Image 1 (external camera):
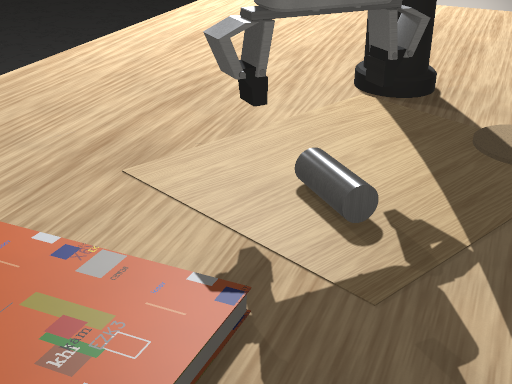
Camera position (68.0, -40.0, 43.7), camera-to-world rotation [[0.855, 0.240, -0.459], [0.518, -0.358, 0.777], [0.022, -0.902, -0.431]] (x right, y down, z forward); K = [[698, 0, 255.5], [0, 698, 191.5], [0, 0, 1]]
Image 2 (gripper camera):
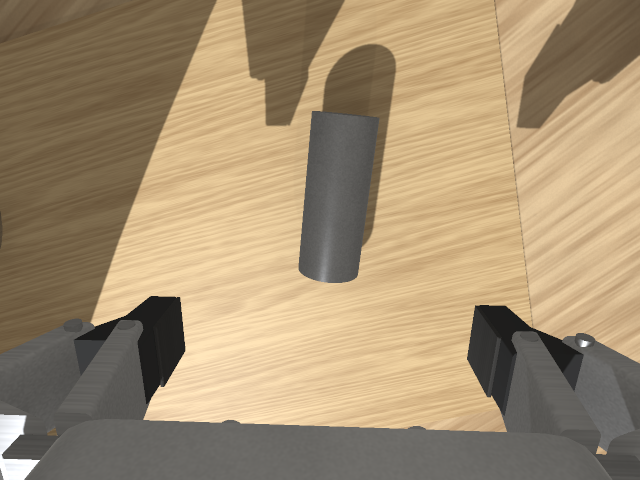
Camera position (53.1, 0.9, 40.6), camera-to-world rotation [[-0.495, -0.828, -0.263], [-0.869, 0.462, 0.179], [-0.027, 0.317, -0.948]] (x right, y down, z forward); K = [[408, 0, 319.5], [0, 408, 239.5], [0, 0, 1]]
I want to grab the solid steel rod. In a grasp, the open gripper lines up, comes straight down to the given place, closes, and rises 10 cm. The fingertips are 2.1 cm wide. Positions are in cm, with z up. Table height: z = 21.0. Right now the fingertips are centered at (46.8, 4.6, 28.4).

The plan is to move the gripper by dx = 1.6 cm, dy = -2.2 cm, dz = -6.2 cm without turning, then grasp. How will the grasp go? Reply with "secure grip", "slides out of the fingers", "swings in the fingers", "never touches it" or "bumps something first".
secure grip
